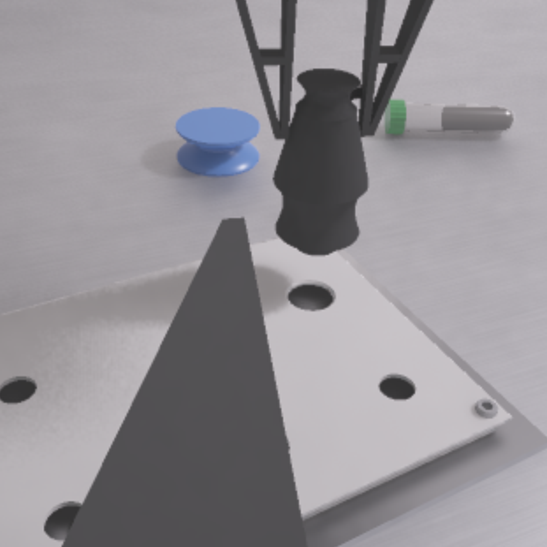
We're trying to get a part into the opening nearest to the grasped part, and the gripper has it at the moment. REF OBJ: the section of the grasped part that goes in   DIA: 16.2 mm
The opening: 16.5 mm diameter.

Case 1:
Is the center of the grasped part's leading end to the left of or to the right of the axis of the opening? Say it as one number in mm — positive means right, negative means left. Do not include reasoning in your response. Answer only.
1
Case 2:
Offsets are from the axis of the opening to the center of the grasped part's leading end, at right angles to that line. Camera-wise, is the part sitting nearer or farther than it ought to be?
farther
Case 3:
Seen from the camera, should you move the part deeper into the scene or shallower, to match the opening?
Shallower
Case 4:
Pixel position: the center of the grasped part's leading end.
[316, 243]
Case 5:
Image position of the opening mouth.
[310, 295]
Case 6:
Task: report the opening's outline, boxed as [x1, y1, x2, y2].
[287, 281, 333, 309]
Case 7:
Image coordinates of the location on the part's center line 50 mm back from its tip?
[325, 113]
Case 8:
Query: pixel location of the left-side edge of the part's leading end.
[294, 242]
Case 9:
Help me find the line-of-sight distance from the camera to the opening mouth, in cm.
27.6 cm
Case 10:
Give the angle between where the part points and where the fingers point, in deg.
1°
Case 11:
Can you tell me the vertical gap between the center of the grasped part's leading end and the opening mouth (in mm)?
17 mm
